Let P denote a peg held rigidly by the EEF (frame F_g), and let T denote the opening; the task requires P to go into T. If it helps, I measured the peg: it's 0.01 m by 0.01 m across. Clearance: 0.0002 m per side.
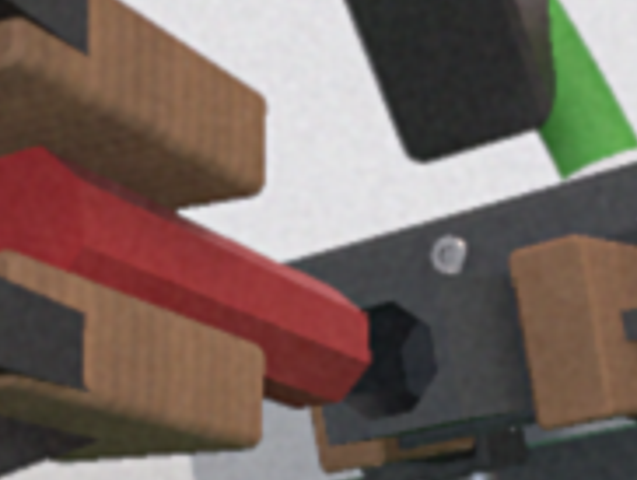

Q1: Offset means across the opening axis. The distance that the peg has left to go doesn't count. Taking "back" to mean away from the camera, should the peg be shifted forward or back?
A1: forward
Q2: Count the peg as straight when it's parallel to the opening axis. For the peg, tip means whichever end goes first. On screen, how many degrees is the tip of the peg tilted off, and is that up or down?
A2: 10°, down
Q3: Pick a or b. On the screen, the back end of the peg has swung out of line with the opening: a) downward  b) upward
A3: b
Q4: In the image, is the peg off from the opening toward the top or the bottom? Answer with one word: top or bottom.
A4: top
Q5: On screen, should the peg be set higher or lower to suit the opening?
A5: lower
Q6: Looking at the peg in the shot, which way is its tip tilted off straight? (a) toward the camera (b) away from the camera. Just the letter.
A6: a
